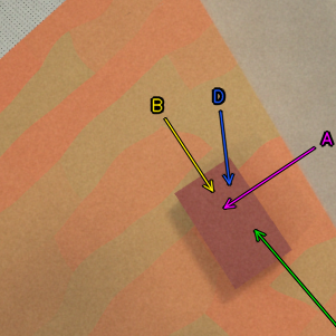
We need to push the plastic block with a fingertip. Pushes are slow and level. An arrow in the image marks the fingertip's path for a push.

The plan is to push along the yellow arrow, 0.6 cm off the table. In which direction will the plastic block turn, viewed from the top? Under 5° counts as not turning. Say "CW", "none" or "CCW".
none
